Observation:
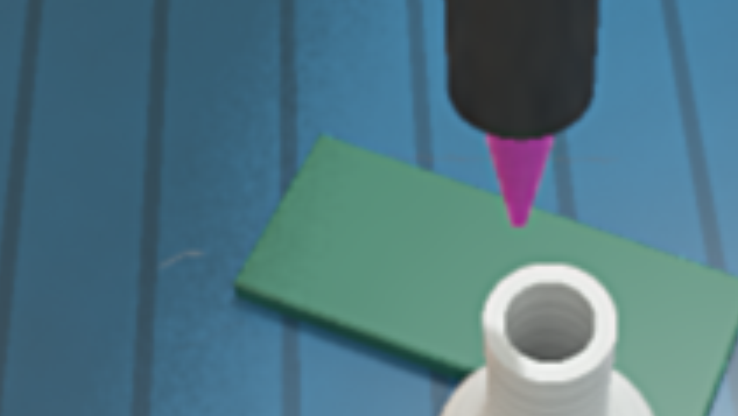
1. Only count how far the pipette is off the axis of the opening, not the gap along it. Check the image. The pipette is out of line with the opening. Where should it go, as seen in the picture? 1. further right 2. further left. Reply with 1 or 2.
1
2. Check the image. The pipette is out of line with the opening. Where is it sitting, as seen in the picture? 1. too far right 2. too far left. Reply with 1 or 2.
2
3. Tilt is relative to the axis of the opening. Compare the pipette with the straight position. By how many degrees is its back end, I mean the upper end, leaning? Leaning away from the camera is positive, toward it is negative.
+6°
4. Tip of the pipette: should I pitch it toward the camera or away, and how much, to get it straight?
Away, 6°
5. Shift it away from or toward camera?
Toward
